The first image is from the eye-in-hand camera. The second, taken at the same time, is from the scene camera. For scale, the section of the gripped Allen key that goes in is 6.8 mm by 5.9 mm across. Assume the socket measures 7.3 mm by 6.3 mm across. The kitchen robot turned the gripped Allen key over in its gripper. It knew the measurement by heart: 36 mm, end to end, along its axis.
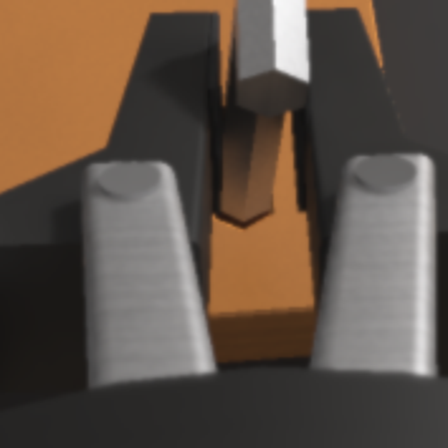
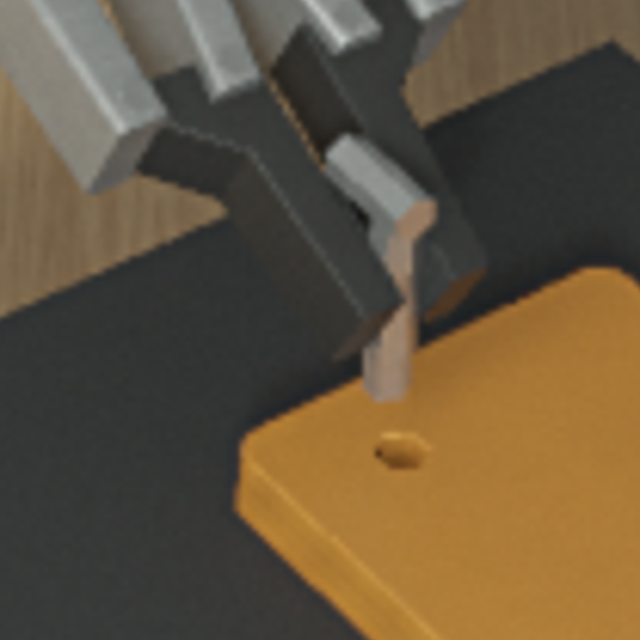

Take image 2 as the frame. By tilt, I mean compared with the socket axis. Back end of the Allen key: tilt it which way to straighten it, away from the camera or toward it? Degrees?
Away from the camera, 4°
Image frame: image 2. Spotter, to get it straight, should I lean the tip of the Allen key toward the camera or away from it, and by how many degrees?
Toward the camera, 4°
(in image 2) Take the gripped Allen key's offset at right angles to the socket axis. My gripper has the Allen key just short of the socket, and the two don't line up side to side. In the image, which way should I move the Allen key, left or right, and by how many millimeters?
Right, 3.6 mm
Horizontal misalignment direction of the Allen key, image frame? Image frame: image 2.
left
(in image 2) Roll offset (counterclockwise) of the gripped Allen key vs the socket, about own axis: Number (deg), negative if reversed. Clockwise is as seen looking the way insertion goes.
-3
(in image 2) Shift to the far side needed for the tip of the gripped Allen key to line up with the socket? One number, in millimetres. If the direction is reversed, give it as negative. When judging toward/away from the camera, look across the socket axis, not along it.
-3.4
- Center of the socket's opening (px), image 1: (241, 200)
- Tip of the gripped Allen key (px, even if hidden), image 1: (242, 197)
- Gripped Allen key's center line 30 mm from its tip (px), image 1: (266, 14)
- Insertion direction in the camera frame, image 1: [-0.01, 0.66, 0.75]
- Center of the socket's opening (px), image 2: (402, 450)
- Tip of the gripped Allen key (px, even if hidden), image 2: (386, 387)
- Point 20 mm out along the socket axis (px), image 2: (421, 341)
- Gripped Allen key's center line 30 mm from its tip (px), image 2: (397, 222)
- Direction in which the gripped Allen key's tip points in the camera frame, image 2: [0.03, 0.57, 0.82]
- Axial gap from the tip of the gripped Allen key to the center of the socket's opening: 8.0 mm
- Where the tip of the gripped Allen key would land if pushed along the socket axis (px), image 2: (378, 430)
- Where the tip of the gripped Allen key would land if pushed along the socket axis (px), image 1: (244, 237)
